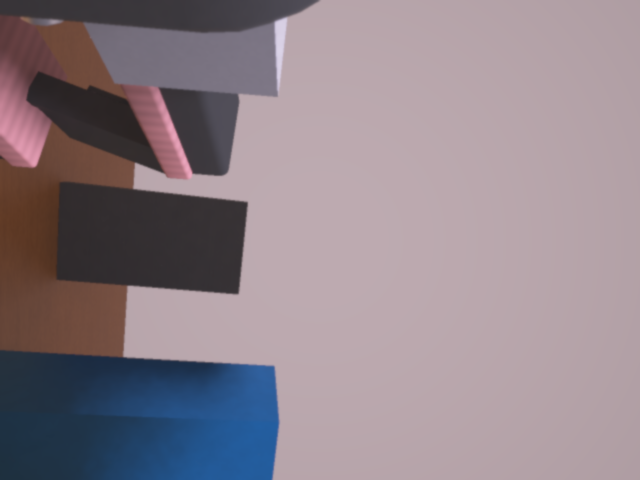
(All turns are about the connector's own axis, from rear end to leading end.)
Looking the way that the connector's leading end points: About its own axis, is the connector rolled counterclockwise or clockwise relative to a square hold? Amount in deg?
clockwise, 16 degrees
